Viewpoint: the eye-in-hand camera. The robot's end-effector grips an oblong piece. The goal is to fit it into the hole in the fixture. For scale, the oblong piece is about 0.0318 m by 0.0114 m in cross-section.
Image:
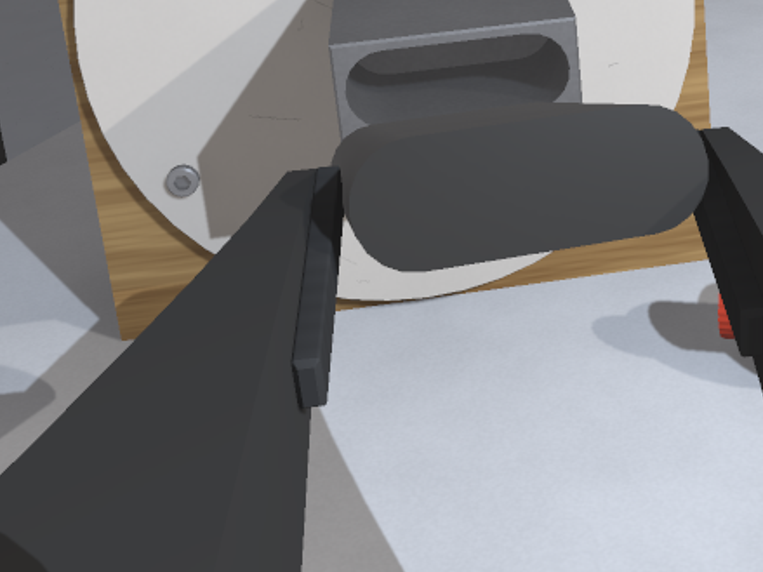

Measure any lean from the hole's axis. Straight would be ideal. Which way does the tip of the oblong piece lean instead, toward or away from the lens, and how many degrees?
Away from the lens, 20°

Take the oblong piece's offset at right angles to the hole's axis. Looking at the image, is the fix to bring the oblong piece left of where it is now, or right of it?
The fix is to bring it right.

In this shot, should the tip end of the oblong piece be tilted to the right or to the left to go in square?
It should be tilted to the right.
